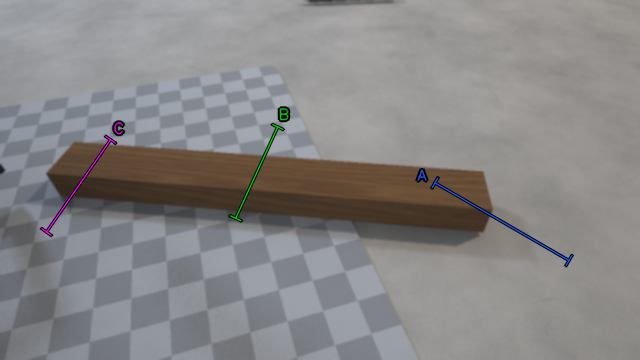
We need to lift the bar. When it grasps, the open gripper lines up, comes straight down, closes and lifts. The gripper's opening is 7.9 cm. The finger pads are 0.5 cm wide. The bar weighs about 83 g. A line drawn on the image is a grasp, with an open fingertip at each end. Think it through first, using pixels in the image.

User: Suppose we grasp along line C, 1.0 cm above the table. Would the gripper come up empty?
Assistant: Open fingertips: (46, 232) and (110, 139)
Way in: clear.
The fingers overlap it by 0.9 cm from their tips.
Width at the pads: 2.9 cm
Once gripped, the pads press on it head-on.
Weight: about 83 g
Center of mass: (265, 184), 11.0 cm horizontally from the middle of where it's gripped
The pads can hold that.
Answer: No.
